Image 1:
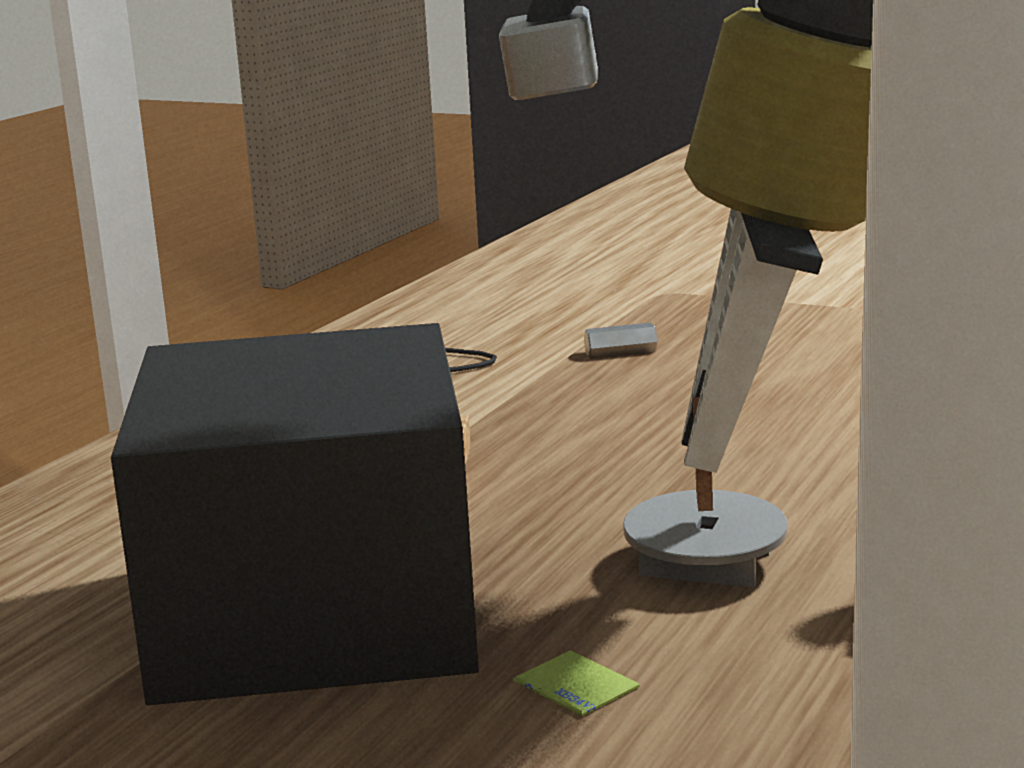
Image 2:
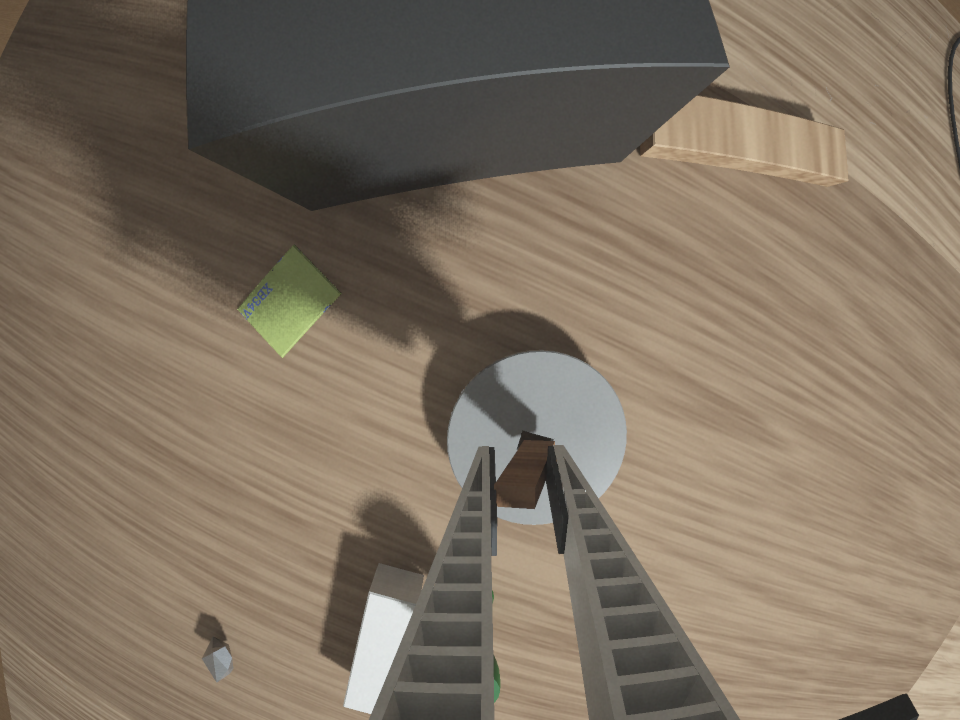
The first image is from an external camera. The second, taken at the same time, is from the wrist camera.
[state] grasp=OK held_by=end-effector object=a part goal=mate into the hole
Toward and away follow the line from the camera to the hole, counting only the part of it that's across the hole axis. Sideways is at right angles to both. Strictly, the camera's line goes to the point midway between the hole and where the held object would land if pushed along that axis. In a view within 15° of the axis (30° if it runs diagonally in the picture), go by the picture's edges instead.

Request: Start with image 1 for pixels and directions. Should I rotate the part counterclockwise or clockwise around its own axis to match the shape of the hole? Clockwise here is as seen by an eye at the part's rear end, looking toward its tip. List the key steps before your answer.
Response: Across its tip, its midline runs from (697, 503) to (712, 502)
Matched to the hole, that would run from (697, 501) to (712, 503)
So it's rolled about 17° counterclockwise
Answer: clockwise
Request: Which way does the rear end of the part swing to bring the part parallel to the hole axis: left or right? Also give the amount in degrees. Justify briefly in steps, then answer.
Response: Tip at (704, 502)
10 mm back along its center line: (704, 482)
If it were straight, that would be at (704, 478)
The difference has a component of 0.4 px left
At about 2.67 px/mm, that's 0.4 / 2.67 = 0.1 mm
Its rear end leans asin(0.1 / 10) = 1° that way, so its tip points right
Answer: right, 1°
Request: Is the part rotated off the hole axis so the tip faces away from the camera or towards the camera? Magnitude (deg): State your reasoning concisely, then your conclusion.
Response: If it were straight, the part would be seen about 67° from end-on
It's seen about 52° from end-on
Its rear end leans 67 - 52 = 15° towards the camera, so its tip points away from the camera
Answer: away, 15°
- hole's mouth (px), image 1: (706, 522)
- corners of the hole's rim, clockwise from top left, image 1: (701, 515), (718, 517), (712, 529), (694, 527)
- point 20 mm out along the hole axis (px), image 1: (706, 474)
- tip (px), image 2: (539, 449)
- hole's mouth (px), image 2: (535, 444)
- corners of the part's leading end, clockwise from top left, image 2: (524, 439), (554, 441), (554, 458), (523, 456)
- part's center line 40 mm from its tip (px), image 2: (518, 489)
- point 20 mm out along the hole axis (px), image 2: (542, 462)
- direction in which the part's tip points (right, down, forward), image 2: [0.24, -0.09, 0.97]
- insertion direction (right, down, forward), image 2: [-0.01, -0.12, 0.99]
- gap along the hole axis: 8.0 mm
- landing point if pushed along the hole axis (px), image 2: (536, 442)
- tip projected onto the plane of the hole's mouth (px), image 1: (705, 522)
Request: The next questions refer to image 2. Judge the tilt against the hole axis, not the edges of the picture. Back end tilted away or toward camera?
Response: toward
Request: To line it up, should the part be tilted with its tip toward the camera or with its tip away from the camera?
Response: Tilt it 7° with its tip toward the camera.
